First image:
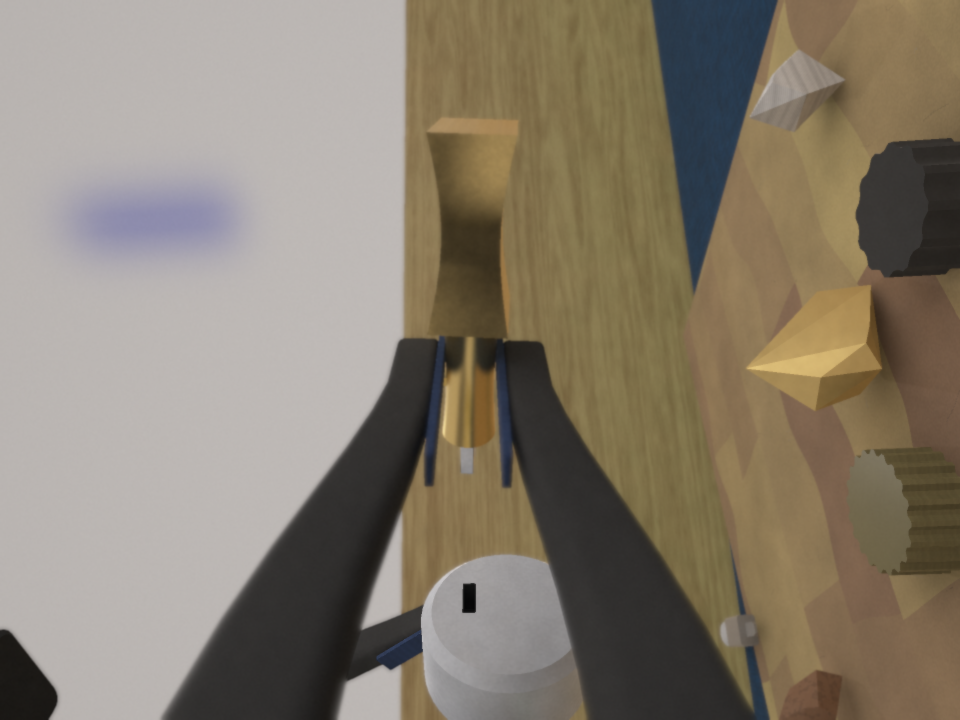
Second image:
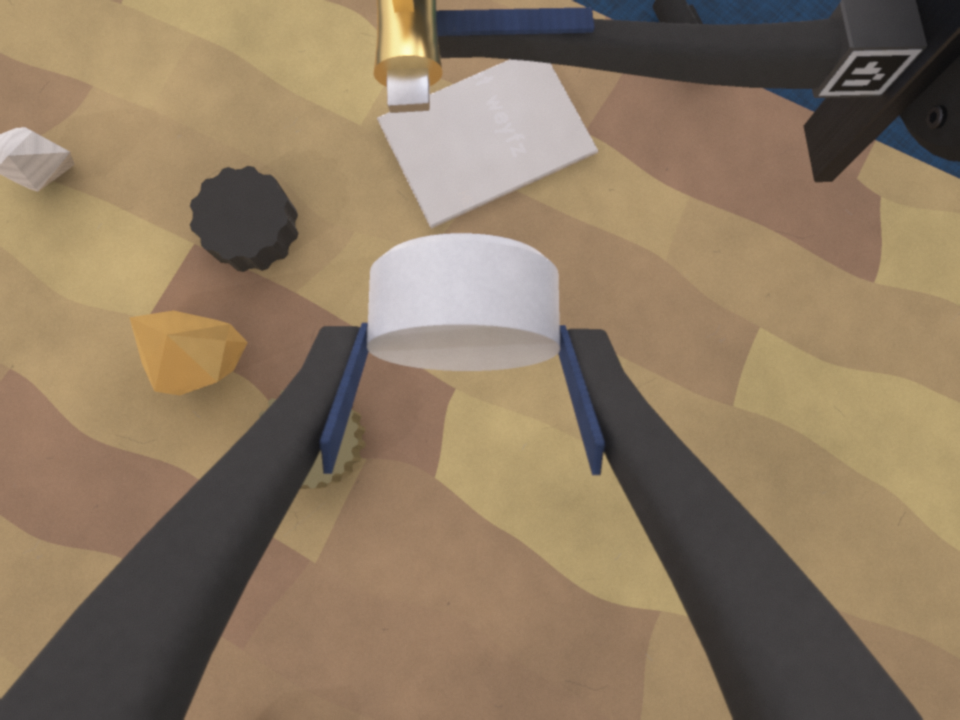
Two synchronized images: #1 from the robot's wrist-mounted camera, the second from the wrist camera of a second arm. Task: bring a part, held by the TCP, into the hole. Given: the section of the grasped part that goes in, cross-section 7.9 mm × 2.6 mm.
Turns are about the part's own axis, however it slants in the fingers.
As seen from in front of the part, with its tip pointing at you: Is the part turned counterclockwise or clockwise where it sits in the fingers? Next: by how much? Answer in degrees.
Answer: counterclockwise, 3°
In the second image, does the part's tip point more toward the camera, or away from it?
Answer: toward
